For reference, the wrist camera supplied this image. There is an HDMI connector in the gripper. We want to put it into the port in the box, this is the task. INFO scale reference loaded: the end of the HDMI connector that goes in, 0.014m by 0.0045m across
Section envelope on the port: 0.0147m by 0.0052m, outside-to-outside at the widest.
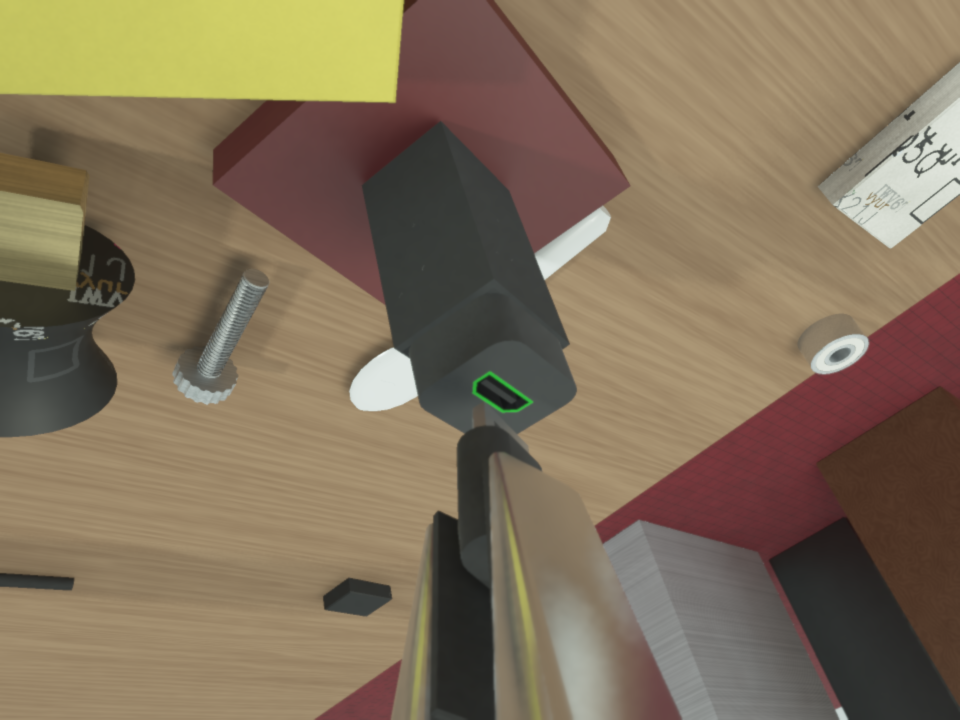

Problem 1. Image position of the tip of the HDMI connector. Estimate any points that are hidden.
(497, 428)
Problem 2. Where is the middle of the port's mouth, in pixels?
(499, 394)
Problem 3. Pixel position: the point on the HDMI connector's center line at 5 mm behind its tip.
(498, 445)
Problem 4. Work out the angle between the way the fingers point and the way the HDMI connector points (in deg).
0
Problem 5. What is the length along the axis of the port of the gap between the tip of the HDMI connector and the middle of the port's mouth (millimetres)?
10.8
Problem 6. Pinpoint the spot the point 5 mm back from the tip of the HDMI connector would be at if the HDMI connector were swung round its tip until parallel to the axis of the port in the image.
(503, 450)
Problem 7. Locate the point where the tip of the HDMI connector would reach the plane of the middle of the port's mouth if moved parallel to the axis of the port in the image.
(484, 385)
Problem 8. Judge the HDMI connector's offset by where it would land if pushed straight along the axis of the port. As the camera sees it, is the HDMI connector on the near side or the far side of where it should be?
the near side
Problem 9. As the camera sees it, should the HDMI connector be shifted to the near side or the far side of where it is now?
the far side
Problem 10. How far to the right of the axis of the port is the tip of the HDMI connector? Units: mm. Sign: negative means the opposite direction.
-2.4
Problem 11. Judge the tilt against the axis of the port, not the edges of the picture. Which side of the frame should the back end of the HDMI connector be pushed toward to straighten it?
Right
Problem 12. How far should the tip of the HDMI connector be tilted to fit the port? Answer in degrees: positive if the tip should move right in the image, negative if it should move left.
-7°
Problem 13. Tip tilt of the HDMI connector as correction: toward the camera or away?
As correction, the tip should be tilted 18° toward the camera.
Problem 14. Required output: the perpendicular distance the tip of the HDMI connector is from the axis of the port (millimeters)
5.2
